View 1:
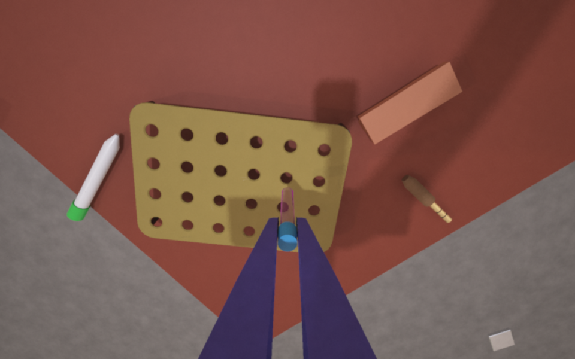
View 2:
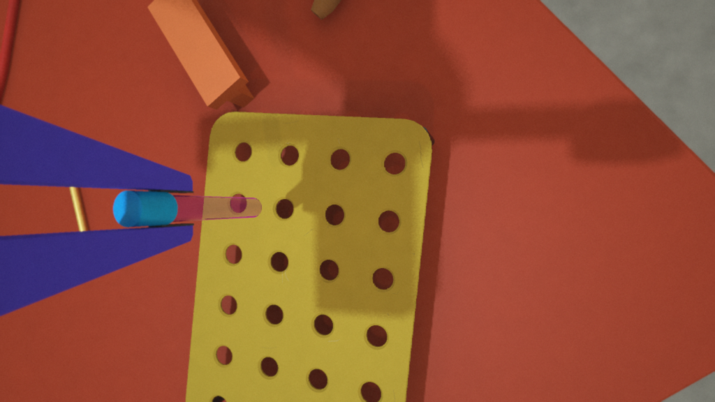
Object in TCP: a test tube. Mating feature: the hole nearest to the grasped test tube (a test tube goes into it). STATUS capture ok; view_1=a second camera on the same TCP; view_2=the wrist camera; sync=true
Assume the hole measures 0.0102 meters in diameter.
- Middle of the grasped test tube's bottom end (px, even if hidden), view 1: (287, 192)
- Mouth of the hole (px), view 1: (286, 178)
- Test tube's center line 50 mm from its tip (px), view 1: (287, 227)
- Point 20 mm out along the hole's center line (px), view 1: (286, 188)
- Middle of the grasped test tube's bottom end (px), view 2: (254, 207)
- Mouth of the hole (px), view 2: (283, 208)
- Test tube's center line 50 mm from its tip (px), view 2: (169, 208)
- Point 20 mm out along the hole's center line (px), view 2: (262, 209)
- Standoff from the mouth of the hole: 27.5 mm
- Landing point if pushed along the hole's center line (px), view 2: (283, 207)
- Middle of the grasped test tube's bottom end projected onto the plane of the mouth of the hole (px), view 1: (287, 178)
